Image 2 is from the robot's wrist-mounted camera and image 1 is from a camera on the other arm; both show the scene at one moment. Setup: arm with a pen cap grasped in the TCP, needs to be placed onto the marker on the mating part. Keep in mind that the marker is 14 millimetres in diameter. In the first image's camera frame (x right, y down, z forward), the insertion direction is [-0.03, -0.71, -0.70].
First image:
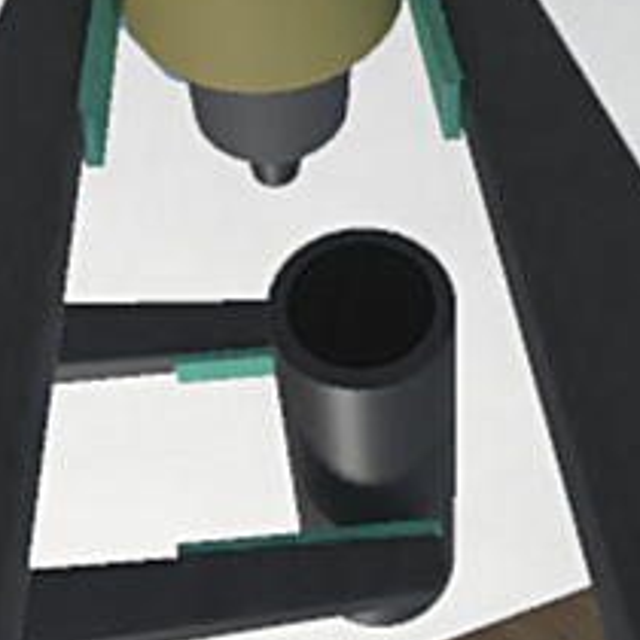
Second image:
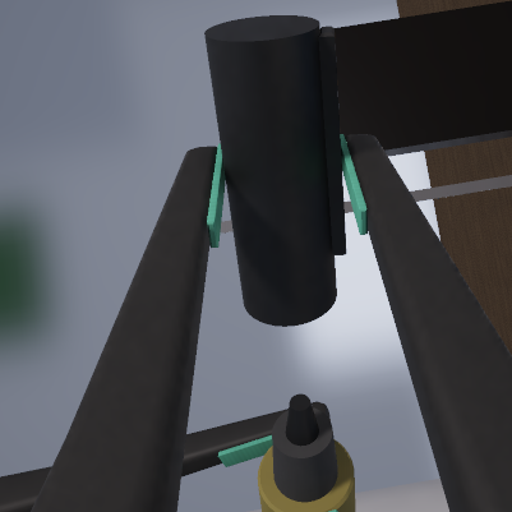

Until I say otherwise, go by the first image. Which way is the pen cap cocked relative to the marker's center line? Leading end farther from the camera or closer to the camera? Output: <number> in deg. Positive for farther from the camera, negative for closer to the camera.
1

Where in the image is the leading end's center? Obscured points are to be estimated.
(360, 303)

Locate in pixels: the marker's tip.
(275, 168)

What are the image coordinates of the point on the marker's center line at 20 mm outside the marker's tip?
(285, 300)

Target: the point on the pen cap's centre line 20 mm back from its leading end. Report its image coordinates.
(368, 411)

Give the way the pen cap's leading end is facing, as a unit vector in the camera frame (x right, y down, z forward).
[-0.06, -0.72, -0.69]

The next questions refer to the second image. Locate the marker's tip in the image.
(299, 402)

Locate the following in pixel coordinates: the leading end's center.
(290, 296)

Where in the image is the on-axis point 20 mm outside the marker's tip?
(293, 325)

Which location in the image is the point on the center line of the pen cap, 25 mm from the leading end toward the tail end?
(278, 182)

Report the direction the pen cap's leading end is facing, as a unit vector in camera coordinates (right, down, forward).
[0.07, 0.91, 0.42]

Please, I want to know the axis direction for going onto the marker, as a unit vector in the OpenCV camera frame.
[0.05, 0.89, 0.45]

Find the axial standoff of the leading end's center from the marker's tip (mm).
21.2

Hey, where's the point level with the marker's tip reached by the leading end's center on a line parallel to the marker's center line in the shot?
(297, 375)

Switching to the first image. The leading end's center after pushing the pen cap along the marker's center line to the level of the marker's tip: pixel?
(359, 163)

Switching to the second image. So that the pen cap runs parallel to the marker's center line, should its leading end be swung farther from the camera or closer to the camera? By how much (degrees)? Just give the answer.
2 degrees farther

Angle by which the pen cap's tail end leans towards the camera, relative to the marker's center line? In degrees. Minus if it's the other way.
-2
